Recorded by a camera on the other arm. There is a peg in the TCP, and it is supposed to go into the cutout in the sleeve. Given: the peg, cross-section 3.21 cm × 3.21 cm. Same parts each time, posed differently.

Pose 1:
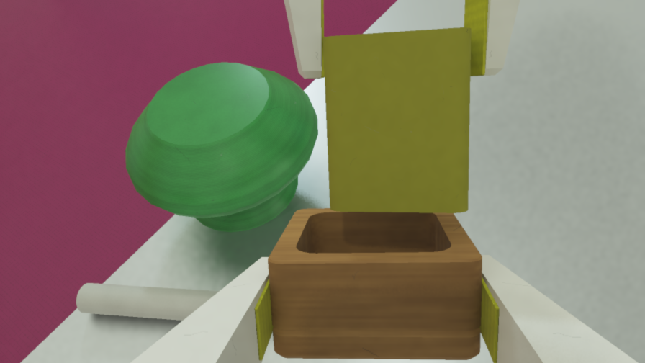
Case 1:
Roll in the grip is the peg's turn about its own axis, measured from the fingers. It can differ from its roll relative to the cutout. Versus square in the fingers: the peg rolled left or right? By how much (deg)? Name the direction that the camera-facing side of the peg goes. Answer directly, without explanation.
Left, 19°

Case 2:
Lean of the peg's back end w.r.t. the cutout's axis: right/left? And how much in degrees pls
0°

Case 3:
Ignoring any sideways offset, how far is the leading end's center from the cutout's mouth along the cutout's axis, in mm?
8.2 mm

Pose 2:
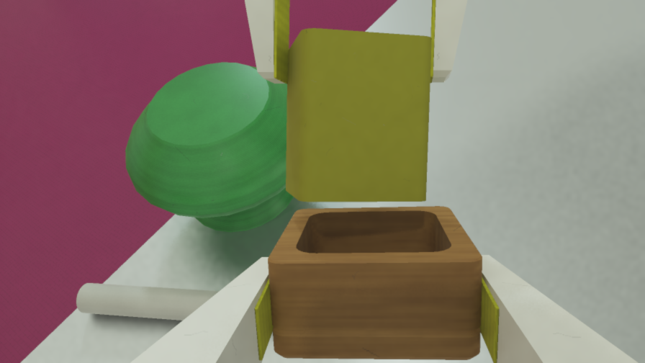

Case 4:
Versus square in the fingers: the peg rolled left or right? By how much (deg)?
Right, 22°

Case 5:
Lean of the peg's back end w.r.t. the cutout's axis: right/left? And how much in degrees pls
Right, 3°

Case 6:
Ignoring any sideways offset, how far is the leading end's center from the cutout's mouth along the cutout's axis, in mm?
8.1 mm

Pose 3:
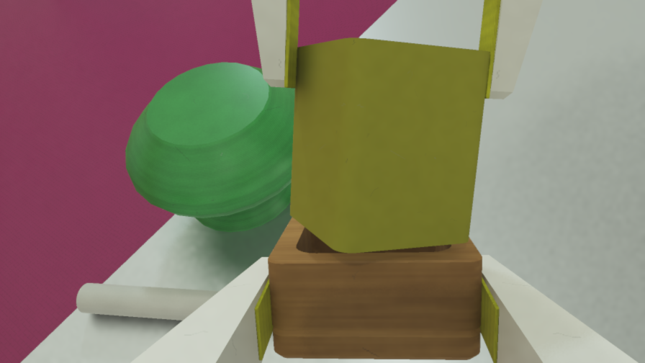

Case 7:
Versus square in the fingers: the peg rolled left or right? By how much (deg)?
Right, 28°

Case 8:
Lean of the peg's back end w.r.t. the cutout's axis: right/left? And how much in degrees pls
Right, 5°

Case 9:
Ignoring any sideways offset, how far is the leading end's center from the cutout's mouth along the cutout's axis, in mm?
4.8 mm

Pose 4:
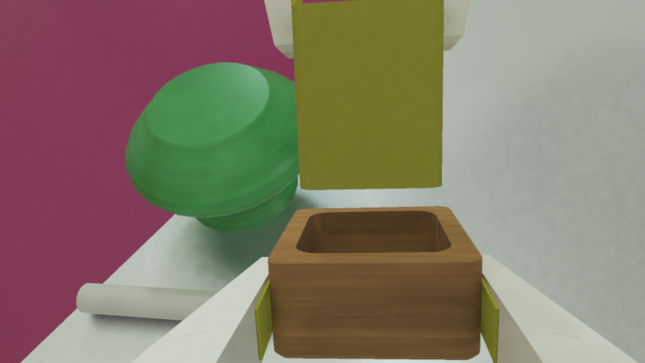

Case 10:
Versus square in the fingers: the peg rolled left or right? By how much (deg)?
Right, 1°

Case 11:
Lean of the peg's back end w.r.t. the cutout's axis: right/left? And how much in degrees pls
0°

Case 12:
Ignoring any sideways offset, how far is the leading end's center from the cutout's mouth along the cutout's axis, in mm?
14.4 mm

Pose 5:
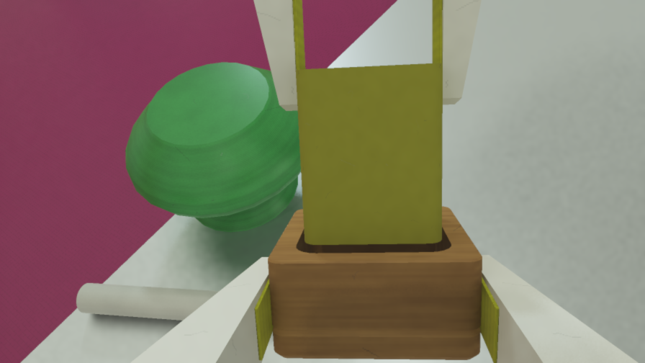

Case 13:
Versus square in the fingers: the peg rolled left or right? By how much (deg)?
0°

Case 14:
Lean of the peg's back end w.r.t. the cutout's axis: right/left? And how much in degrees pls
0°

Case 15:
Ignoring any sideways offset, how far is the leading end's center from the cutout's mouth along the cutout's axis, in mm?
1.3 mm

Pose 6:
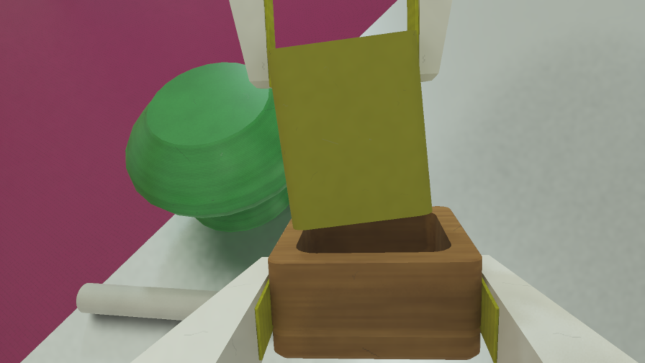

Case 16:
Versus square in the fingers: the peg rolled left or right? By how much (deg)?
0°

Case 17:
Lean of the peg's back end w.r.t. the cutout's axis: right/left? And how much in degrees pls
Left, 5°

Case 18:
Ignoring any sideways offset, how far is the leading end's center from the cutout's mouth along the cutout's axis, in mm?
7.0 mm

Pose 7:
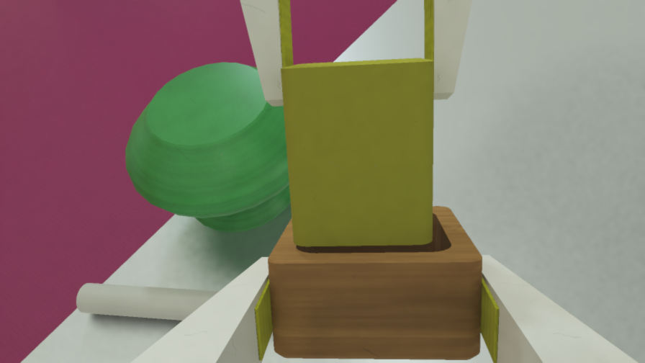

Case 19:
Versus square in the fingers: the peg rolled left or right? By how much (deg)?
0°

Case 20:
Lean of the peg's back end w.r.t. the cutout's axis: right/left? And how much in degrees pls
0°

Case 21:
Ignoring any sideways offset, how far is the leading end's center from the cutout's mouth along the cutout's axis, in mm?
2.8 mm

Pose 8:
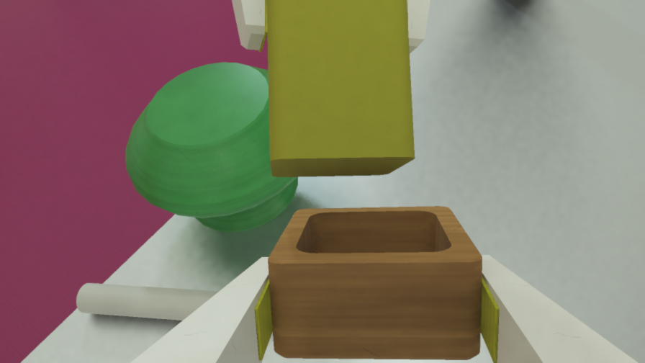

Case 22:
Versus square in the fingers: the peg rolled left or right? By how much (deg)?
Left, 10°

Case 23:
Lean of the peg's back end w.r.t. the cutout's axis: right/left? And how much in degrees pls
0°

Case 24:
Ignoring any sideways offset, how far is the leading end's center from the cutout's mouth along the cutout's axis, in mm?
17.1 mm
